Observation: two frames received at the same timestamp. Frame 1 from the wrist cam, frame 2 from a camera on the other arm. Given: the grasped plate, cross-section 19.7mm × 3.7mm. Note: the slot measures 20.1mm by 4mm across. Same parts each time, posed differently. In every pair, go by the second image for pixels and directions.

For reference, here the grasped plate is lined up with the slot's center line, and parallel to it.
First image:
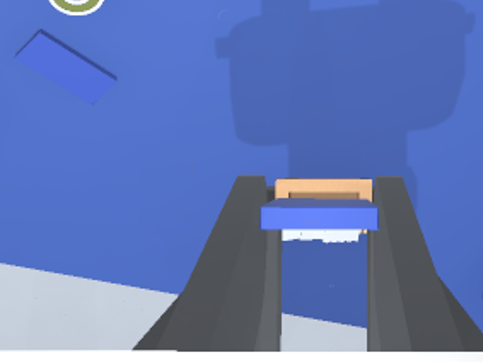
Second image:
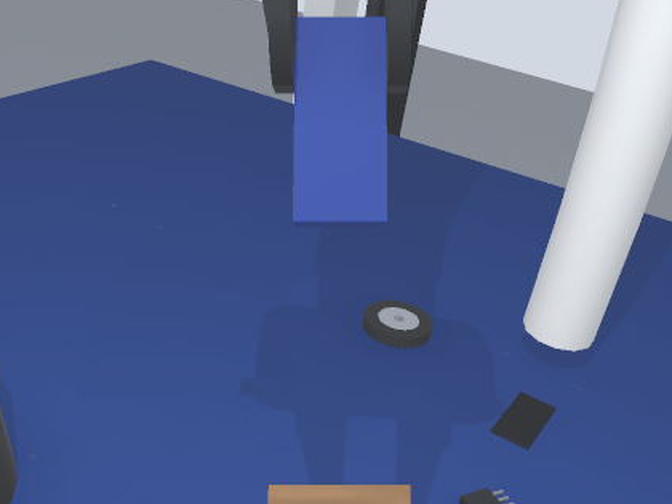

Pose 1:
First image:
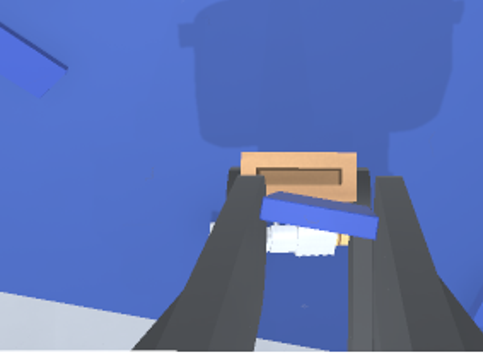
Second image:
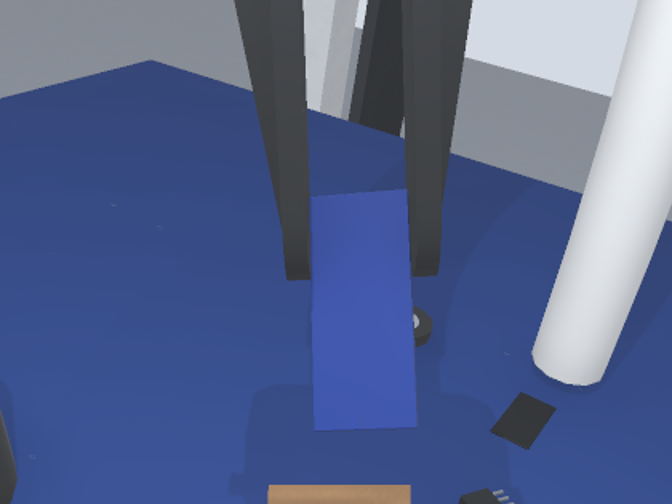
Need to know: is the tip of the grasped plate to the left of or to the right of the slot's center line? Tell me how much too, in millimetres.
right, 5.3 mm
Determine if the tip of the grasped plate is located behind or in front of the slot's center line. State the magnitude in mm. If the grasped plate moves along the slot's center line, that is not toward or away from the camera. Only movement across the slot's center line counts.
in front, 6.8 mm
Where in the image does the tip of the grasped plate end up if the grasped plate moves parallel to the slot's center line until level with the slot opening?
(366, 485)

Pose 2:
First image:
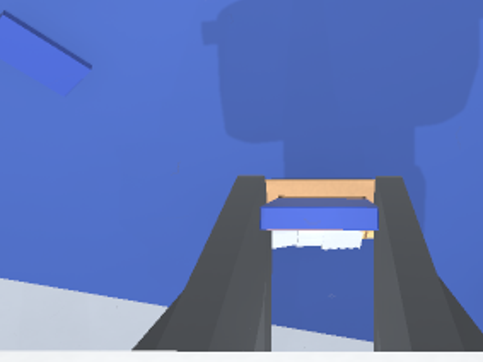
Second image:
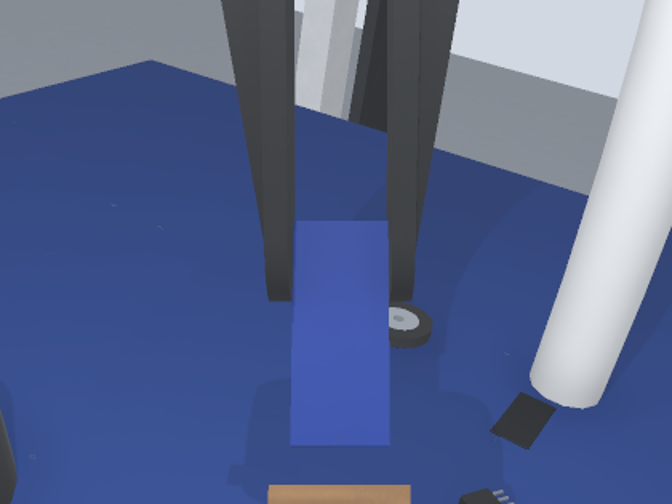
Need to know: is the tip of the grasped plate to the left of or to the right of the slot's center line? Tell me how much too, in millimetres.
right, 0.1 mm
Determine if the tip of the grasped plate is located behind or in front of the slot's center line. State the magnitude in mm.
in front, 0.1 mm
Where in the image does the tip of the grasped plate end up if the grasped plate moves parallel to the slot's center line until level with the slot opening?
(340, 485)
